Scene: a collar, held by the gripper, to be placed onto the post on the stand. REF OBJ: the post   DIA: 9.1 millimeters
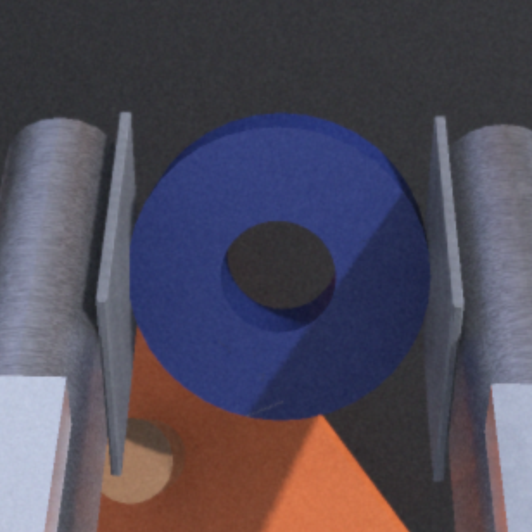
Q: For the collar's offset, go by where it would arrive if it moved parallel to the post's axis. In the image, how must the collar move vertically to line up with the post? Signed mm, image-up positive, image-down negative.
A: -21 mm
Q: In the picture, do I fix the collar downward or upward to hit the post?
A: Fix it downward in the picture.
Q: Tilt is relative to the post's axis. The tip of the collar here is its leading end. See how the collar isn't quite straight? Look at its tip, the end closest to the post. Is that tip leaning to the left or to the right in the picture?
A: Right
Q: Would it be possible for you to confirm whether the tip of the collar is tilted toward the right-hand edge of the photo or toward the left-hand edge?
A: It is tilted toward the right-hand edge.
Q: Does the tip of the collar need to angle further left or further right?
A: Further left
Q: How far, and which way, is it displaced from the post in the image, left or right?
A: 16 mm right
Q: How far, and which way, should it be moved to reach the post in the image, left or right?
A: 16 mm left
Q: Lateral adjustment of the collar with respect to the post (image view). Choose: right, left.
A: Left
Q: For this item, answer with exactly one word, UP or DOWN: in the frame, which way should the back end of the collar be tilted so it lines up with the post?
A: UP
